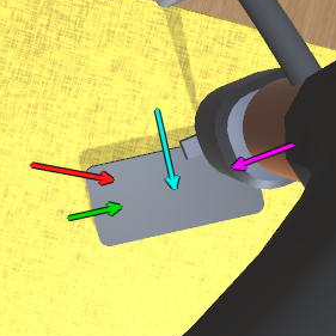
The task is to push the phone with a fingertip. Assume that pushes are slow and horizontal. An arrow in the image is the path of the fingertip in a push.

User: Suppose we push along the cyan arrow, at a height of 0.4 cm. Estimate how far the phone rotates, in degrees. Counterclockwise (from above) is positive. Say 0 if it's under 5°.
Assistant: 0
